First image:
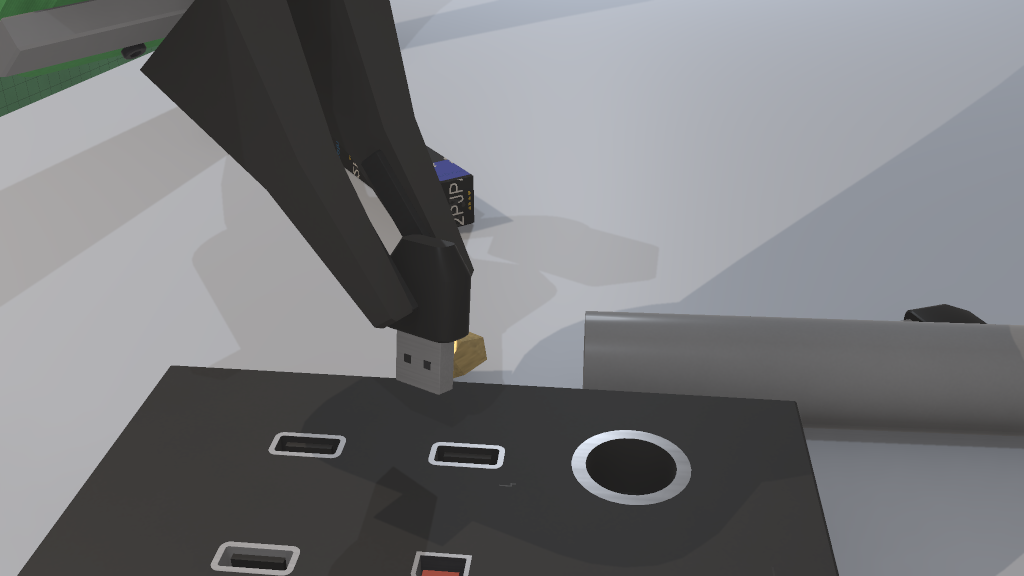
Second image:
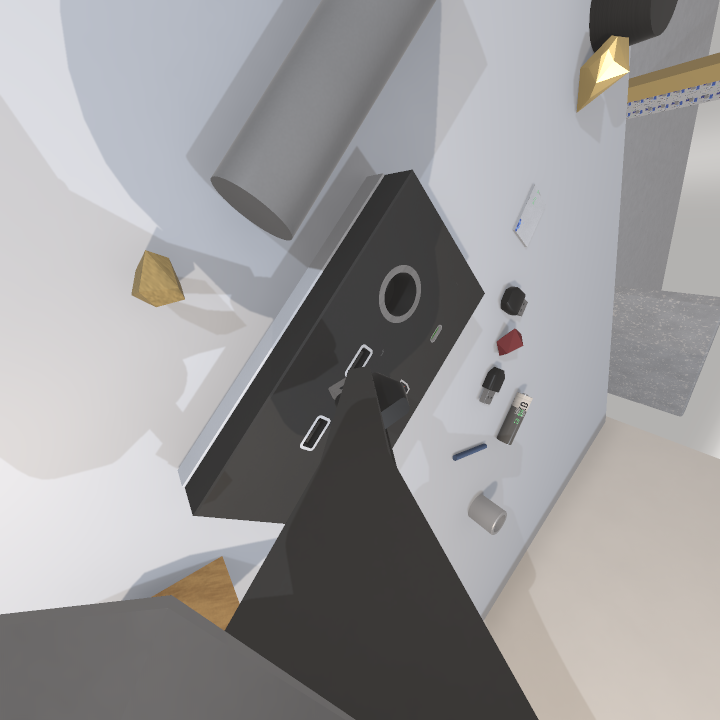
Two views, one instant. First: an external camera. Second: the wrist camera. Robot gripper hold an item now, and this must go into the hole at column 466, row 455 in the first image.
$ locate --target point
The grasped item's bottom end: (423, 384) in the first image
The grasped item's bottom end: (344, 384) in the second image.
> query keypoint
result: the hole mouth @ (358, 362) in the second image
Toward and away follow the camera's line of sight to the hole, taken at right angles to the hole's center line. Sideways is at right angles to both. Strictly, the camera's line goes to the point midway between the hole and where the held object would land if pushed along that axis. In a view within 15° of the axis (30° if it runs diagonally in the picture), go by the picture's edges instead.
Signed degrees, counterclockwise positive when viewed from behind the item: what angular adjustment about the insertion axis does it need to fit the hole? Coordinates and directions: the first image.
+31.3

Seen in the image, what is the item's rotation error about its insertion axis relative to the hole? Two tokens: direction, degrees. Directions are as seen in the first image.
clockwise 31.3

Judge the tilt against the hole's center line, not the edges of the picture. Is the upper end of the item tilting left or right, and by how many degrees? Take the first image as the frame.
Right, 3.9 degrees

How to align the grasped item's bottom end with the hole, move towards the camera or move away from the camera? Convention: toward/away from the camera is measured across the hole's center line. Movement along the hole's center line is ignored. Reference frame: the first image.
towards

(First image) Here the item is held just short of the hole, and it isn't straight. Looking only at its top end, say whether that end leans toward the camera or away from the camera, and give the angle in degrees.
Away from the camera, 11.4°

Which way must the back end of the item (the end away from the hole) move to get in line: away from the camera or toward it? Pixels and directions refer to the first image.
Toward it
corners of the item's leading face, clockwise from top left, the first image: (395, 380), (409, 374), (453, 389), (438, 395)
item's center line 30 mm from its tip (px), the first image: (428, 244)
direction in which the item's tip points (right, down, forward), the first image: [-0.05, 0.96, 0.28]
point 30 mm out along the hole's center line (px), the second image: (412, 391)
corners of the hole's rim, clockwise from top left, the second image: (363, 346), (370, 352), (354, 378), (346, 373)
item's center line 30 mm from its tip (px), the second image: (391, 413)
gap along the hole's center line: 9.9 mm
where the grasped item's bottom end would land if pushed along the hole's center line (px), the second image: (329, 374)
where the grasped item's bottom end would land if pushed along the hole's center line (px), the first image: (425, 424)
